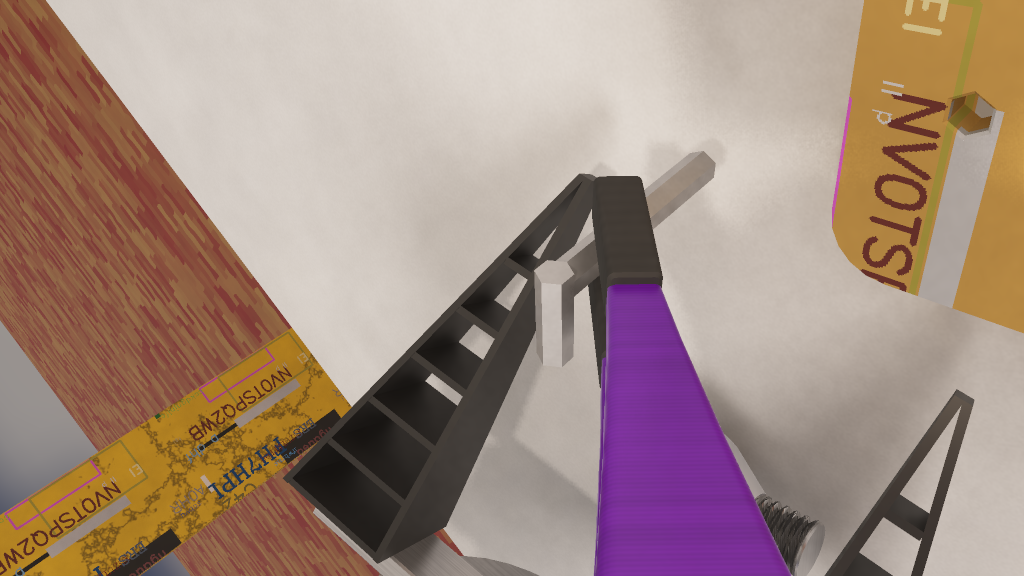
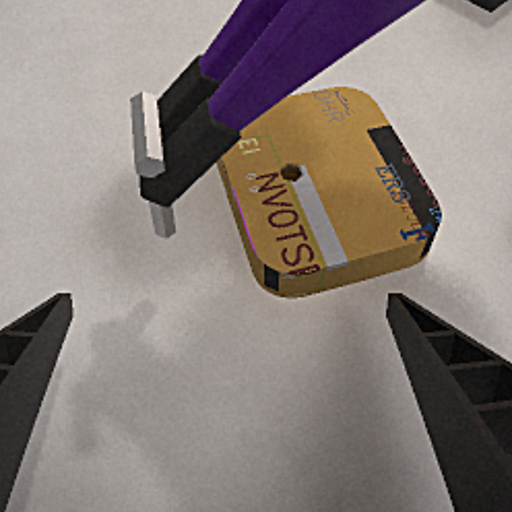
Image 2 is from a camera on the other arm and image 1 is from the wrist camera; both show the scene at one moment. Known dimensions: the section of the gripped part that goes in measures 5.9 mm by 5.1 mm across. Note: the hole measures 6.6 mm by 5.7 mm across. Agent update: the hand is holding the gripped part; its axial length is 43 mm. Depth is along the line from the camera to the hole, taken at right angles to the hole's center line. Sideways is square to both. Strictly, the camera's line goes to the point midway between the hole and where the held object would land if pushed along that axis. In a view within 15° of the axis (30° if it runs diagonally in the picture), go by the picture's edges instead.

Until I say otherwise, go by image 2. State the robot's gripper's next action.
Tilt the gripped part's rear end 2° away from the camera, pivoting on its tip. Turn it 5° counterclockwise, as seen from its rear end. Shift the gripped part 34 mm right and 24 mm away from the camera. Then guide it straight in.
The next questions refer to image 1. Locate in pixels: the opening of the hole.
[968, 116]
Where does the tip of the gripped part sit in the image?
[703, 164]
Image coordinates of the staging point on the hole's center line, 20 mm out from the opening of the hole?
[911, 174]
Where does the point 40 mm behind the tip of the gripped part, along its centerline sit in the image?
[556, 285]
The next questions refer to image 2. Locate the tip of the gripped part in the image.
[165, 229]
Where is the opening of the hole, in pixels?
[291, 172]
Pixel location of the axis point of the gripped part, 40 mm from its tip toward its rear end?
[145, 114]
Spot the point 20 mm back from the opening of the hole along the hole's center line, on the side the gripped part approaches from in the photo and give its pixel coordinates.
[294, 120]
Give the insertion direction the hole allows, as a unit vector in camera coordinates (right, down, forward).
[0.03, 0.72, 0.69]
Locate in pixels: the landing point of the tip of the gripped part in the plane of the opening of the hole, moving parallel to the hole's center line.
[168, 246]
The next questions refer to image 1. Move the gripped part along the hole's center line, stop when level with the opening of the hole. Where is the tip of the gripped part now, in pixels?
[725, 147]
